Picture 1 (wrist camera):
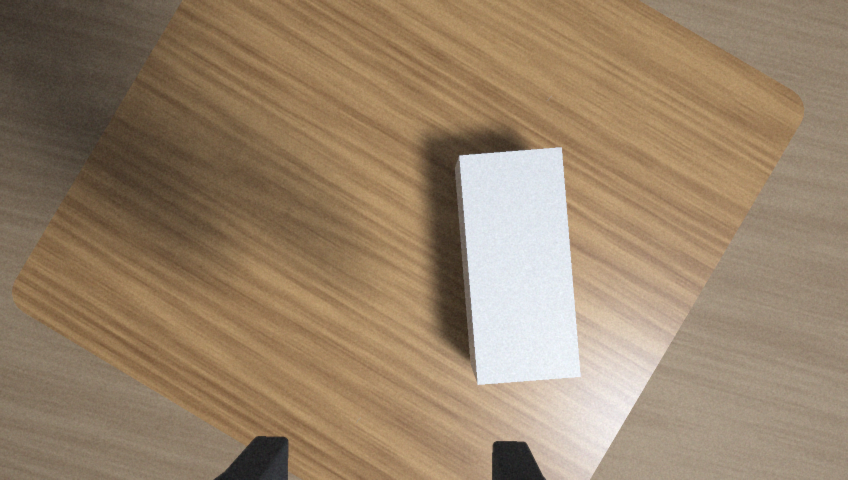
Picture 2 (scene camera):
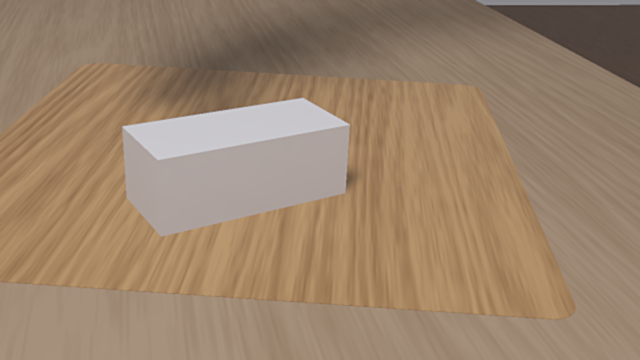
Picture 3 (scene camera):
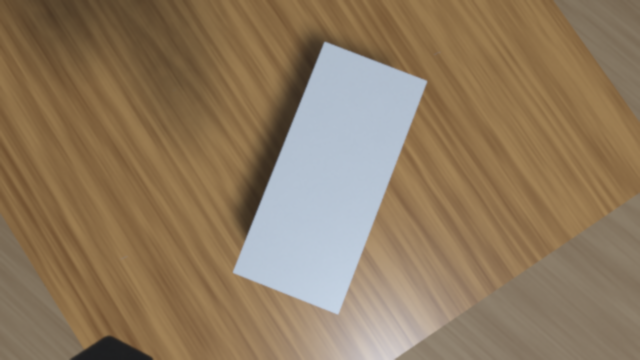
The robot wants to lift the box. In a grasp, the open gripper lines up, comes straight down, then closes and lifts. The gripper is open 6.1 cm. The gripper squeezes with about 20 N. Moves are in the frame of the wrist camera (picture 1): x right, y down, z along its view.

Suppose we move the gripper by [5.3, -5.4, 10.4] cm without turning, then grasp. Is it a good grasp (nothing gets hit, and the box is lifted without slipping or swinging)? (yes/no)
yes

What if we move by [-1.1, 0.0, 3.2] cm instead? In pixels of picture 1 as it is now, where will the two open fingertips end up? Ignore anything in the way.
[281, 424] and [450, 427]

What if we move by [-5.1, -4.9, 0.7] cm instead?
[131, 296] and [325, 299]

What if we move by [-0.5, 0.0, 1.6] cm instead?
[284, 441] and [469, 445]

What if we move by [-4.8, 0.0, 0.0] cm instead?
[129, 461] and [332, 465]
